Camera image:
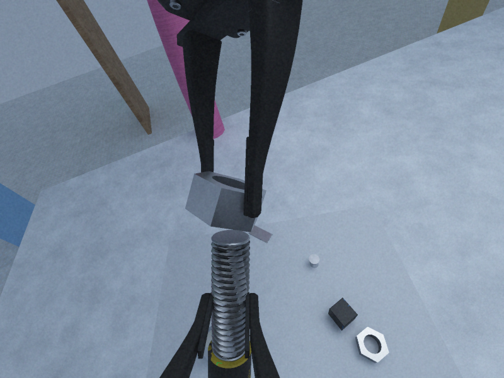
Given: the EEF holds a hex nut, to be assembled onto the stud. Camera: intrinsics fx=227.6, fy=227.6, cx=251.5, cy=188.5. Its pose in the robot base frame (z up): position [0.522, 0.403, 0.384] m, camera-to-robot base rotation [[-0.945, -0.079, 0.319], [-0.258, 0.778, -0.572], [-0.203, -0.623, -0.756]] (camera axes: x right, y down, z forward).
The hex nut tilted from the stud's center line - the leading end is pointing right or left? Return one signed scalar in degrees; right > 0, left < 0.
-16
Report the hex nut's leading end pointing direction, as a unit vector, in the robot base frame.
[0.26, 0.70, -0.66]
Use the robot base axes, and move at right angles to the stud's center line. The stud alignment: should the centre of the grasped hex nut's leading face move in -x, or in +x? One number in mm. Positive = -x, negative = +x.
4
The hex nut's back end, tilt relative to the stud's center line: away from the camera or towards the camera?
towards
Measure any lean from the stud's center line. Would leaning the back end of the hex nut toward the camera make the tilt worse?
Yes
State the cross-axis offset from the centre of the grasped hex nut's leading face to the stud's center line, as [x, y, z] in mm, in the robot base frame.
[-3.6, -1.0, -0.9]
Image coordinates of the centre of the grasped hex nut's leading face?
[223, 215]
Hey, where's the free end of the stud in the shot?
[230, 236]
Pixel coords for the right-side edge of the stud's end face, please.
[248, 235]
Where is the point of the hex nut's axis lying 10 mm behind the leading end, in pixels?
[228, 196]
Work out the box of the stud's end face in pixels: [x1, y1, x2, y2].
[212, 229, 248, 243]
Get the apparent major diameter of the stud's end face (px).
36
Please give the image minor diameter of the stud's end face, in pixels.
14
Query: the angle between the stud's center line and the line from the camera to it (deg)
68
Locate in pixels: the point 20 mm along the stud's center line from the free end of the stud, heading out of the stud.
[231, 197]
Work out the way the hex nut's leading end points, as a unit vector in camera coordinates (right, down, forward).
[-0.30, 0.94, 0.18]
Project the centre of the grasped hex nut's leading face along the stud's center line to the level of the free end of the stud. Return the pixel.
[223, 236]
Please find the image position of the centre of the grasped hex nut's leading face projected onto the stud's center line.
[230, 215]
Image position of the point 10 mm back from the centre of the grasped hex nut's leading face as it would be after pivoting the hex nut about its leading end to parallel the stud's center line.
[223, 195]
